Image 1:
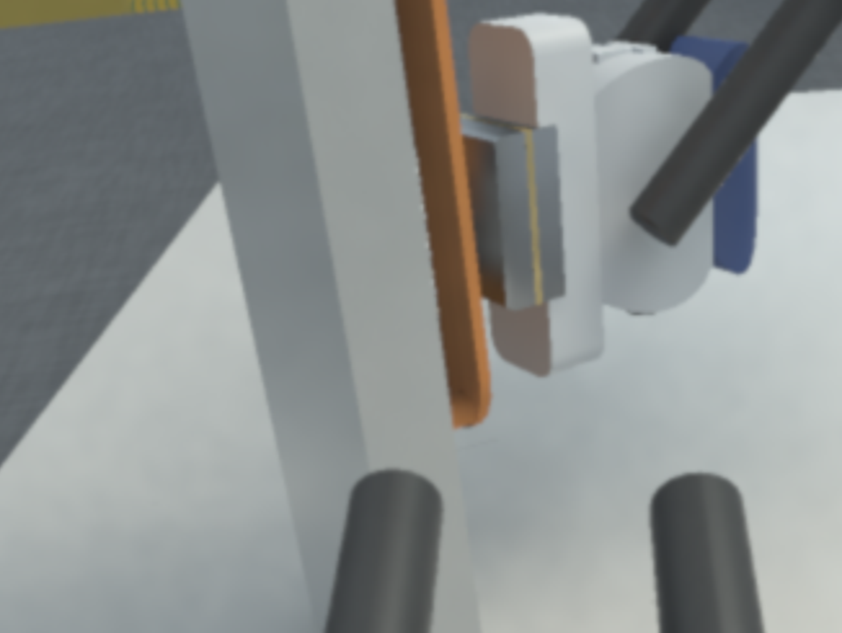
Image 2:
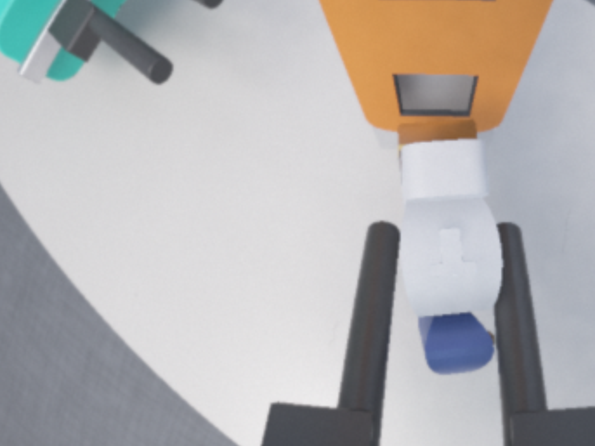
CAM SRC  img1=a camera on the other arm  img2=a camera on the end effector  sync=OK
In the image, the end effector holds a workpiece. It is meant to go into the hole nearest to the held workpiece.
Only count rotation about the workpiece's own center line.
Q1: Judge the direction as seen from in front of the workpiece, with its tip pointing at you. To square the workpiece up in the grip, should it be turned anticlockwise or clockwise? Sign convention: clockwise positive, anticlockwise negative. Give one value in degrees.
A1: 5.3

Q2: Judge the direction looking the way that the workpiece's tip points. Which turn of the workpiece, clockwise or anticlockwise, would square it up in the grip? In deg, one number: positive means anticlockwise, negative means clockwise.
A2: 5.3

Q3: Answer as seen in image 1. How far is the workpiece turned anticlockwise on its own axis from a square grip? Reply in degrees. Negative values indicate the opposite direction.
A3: 5.3
